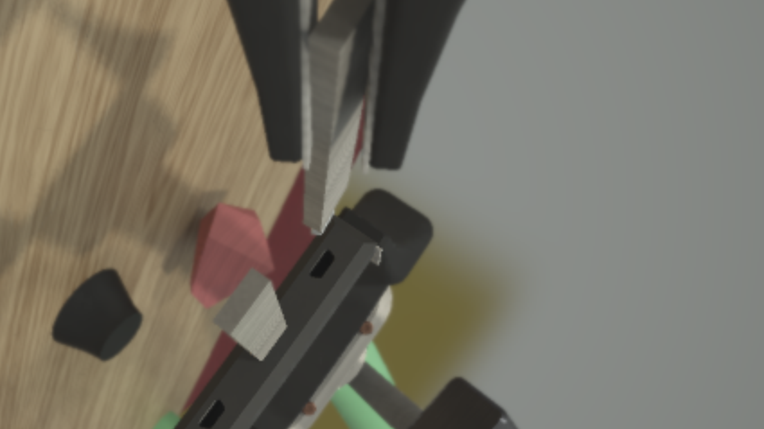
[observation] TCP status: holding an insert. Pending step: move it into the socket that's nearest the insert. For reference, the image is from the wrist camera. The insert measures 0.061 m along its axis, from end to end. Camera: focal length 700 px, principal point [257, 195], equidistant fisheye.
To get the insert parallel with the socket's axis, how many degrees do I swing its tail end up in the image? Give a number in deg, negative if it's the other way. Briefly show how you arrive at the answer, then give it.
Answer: Tip at [323, 221]
50 mm back along its center line: [341, 69]
If it were straight, that would be at [326, 89]
The difference has a component of 20.2 px up in the image
At about 8.83 px/mm, that's 20.2 / 8.83 = 2.3 mm
Its tail end leans asin(2.3 / 50) = 3° that way, so its tip points down in the image
So: -3

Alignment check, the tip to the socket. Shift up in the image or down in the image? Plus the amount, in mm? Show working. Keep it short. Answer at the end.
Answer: Tip at [323, 221], socket at [322, 264]
Gap along the axis ≈ 29.1 mm
Pushed straight in, it lands at [322, 258]
Its miss has a component of 5.9 px up in the image
Scale that way ≈ 4.71 px/mm
Offset = 5.9 / 4.71 = 1.3 mm
So: Down, 1.3 mm
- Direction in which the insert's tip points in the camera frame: [0.05, 0.34, 0.94]
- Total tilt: 3°
